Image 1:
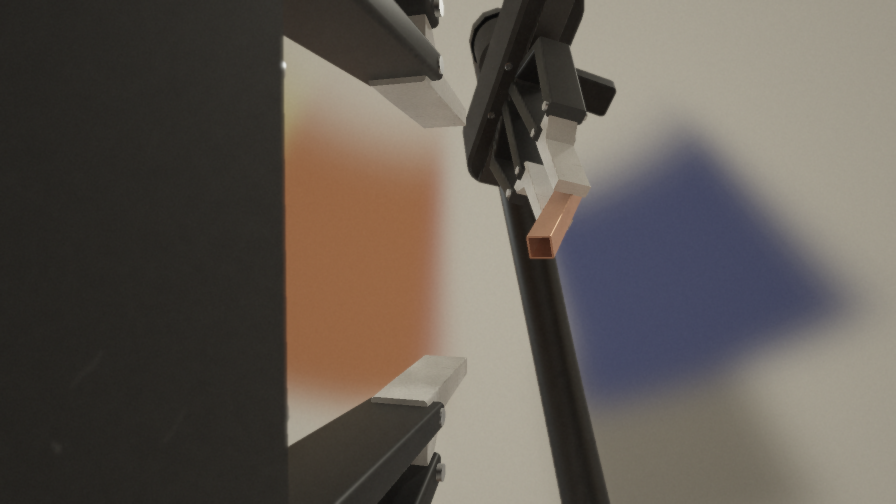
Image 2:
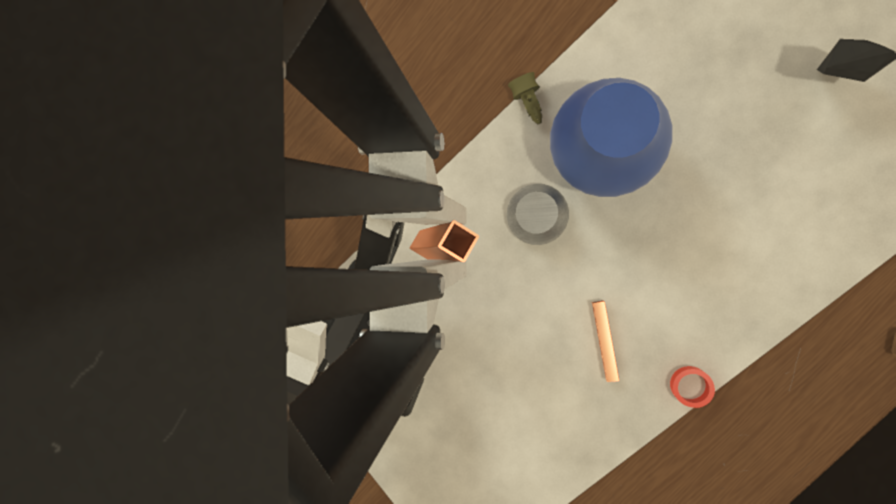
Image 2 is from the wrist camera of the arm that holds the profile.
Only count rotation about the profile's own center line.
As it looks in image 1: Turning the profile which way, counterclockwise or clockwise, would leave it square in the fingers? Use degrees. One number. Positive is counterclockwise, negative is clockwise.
-31
